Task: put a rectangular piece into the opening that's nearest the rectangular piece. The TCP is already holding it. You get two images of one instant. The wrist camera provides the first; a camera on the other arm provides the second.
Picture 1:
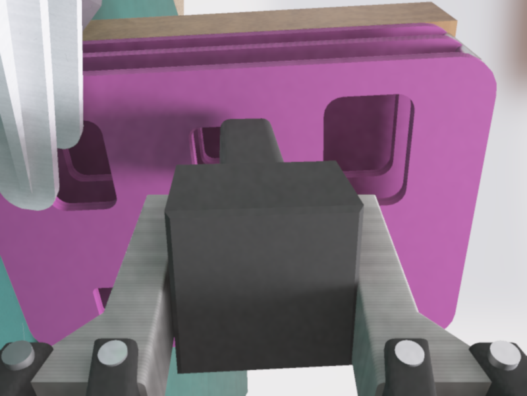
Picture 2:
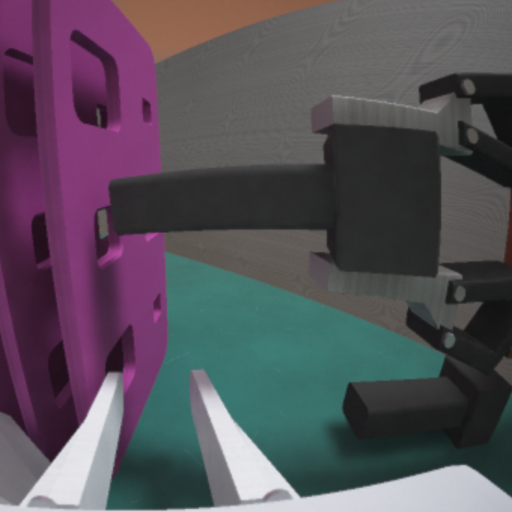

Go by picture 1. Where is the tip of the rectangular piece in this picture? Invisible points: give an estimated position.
(246, 154)
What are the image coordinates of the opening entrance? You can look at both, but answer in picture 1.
(219, 161)
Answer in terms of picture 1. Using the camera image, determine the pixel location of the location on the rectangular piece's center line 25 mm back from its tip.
(249, 179)
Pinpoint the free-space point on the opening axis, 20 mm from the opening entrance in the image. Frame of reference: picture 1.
(215, 188)
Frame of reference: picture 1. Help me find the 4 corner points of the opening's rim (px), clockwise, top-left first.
(190, 129), (242, 126), (247, 191), (198, 193)
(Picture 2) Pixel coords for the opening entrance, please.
(110, 234)
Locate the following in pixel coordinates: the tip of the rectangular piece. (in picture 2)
(129, 205)
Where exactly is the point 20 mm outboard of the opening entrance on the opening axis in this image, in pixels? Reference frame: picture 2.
(165, 233)
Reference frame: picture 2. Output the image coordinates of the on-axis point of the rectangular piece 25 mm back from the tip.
(205, 199)
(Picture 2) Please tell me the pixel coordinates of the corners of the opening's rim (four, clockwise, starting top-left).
(94, 213), (119, 204), (123, 251), (99, 269)
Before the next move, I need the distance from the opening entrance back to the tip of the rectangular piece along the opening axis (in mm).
10.0
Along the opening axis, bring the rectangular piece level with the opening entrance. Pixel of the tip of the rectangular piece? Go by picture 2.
(100, 207)
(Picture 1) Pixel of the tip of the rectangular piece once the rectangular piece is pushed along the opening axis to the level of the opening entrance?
(247, 142)
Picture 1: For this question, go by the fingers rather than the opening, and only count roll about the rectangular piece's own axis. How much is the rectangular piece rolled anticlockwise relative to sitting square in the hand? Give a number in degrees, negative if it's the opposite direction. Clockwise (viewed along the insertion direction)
+0.3
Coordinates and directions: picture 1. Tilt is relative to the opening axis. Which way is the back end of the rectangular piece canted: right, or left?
It's canted right.
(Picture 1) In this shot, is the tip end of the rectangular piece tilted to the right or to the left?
It's tilted to the left.
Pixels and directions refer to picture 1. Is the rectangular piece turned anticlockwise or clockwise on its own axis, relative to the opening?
clockwise
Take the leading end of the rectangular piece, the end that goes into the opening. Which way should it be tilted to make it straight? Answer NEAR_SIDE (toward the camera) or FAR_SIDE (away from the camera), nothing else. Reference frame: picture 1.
NEAR_SIDE
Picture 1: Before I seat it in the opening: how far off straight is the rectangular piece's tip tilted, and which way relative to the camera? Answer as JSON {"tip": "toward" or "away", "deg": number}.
{"tip": "away", "deg": 9.7}
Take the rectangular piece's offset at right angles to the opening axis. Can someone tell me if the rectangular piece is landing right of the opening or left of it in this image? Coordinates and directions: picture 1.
It's landing right of it.
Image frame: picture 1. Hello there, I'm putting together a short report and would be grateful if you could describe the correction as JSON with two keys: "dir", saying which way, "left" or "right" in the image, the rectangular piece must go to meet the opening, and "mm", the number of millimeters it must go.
{"dir": "left", "mm": 9.2}
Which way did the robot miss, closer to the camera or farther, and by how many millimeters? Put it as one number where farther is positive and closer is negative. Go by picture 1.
-8.9 mm
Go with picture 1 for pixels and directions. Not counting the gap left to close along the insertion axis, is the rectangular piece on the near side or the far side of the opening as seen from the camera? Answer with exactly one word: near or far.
near
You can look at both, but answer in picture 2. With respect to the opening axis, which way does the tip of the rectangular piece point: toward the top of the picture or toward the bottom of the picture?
down
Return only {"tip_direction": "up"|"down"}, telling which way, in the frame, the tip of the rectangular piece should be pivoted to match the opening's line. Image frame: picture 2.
{"tip_direction": "up"}
